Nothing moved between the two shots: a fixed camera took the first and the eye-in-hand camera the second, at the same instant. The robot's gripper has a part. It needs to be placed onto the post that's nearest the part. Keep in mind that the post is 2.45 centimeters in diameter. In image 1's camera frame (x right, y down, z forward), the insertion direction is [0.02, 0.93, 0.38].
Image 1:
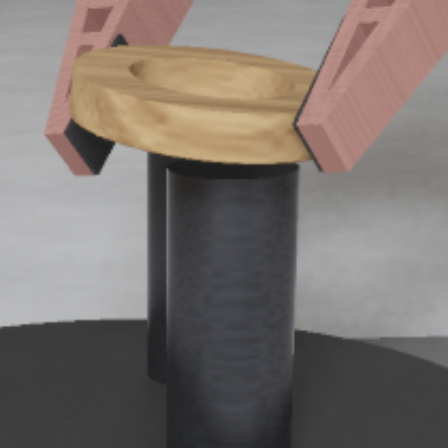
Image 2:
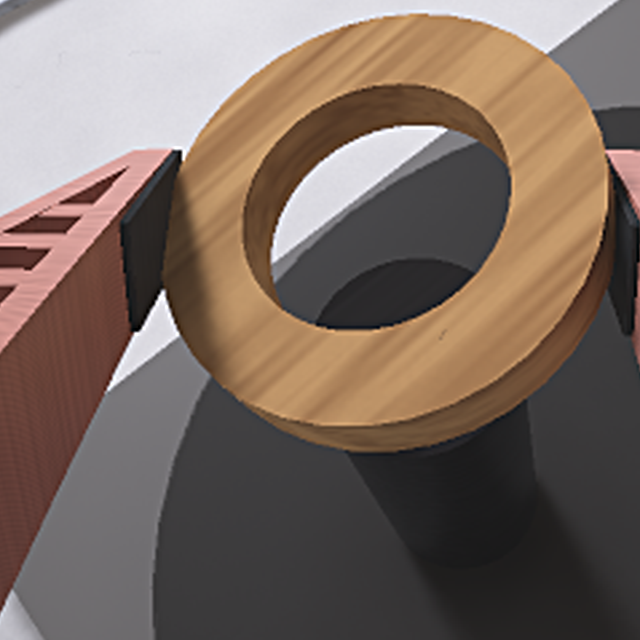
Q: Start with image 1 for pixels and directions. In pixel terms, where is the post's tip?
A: (233, 166)
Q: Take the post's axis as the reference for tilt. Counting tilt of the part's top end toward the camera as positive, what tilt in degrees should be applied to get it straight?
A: -5°
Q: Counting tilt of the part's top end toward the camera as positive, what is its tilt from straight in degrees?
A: 5°
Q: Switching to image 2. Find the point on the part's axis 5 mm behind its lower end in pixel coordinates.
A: (382, 216)
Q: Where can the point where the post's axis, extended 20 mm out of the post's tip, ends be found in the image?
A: (385, 275)
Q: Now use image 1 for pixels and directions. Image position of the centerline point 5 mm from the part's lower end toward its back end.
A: (209, 96)
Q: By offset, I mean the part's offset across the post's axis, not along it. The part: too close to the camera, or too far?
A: Too close
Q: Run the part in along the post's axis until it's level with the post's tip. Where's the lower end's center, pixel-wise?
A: (205, 176)
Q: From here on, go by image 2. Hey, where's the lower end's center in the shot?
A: (395, 237)
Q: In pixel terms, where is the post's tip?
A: (412, 354)
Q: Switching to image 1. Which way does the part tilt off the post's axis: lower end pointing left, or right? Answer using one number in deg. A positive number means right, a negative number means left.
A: -7
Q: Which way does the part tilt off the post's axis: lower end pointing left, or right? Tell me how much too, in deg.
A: Left, 7°
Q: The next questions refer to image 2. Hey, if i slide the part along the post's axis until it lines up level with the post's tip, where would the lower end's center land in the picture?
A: (406, 274)
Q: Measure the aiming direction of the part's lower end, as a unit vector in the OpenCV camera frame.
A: [0.25, 0.51, 0.83]
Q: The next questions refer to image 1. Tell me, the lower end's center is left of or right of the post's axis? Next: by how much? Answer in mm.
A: Left, 5 mm
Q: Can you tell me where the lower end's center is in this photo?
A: (205, 124)
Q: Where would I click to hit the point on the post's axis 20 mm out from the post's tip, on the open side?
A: (234, 55)
